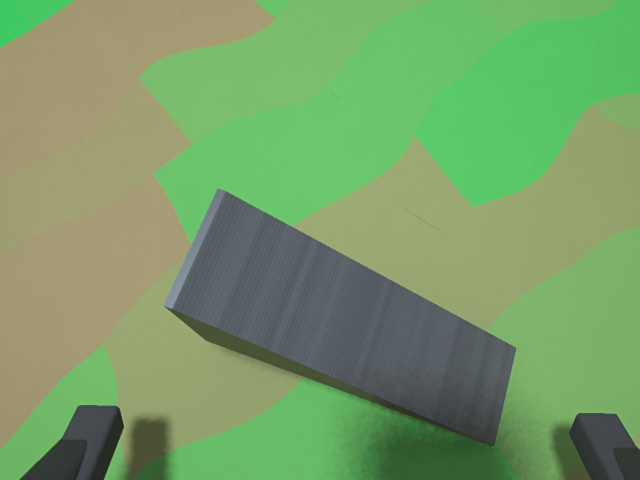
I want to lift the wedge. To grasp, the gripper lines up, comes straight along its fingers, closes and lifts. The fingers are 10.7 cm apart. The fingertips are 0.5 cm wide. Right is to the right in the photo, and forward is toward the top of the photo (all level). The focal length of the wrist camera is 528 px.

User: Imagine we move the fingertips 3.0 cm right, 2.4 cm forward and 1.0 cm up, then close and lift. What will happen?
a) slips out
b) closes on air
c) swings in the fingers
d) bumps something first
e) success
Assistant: d

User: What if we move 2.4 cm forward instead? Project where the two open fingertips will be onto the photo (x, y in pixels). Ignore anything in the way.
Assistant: (134, 315) and (556, 323)
